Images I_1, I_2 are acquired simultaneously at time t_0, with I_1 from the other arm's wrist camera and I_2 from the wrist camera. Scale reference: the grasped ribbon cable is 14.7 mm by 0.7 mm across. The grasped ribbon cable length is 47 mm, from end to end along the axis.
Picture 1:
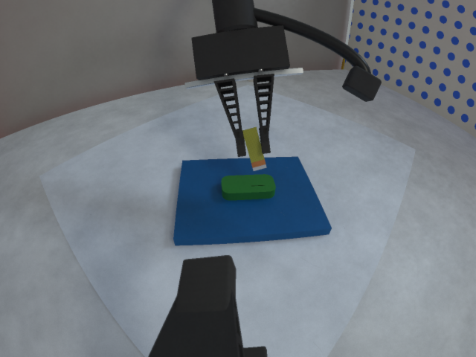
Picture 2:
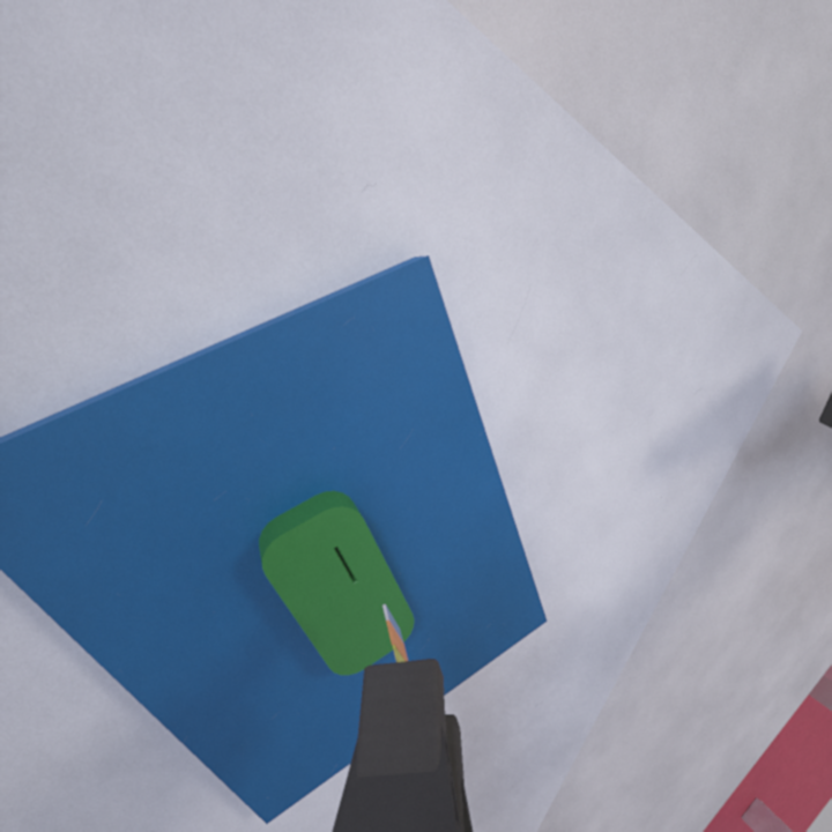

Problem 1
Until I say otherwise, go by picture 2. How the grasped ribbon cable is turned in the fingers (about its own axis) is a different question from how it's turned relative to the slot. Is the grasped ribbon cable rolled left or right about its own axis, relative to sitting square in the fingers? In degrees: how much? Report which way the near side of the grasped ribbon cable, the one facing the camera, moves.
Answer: 3° left
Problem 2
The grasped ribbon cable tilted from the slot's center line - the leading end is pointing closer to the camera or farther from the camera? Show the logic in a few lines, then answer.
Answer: If it were straight, the grasped ribbon cable would be seen about 46° from end-on
It's seen about 63° from end-on
Its tail end leans 63 - 46 = 17° farther from the camera, so its leading end points closer to the camera
Answer: Closer
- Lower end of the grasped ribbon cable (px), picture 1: (260, 169)
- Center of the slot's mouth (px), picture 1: (257, 185)
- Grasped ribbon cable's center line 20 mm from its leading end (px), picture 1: (255, 152)
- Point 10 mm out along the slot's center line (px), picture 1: (258, 178)
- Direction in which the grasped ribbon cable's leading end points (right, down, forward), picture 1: [0.27, 0.85, 0.45]
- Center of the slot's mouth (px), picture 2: (345, 565)
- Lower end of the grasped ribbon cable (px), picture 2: (391, 617)
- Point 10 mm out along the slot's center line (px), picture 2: (354, 585)
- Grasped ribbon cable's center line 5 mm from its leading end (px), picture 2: (396, 636)
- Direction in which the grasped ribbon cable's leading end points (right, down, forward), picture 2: [-0.27, -0.59, 0.76]
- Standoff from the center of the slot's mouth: 27.3 mm
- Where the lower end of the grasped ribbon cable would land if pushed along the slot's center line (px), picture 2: (361, 558)
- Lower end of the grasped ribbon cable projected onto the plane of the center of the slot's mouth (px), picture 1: (258, 188)
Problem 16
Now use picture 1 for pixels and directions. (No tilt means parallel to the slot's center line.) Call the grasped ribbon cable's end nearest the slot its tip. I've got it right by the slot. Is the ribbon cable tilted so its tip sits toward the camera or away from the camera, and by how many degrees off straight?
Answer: Tip toward the camera, 9°
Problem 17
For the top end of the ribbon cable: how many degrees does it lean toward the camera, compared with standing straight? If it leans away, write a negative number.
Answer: -9°
